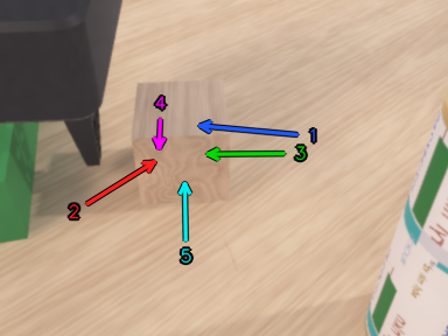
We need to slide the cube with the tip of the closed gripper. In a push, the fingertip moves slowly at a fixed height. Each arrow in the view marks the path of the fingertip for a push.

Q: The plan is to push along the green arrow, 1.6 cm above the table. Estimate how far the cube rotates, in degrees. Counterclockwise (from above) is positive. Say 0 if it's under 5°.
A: 0
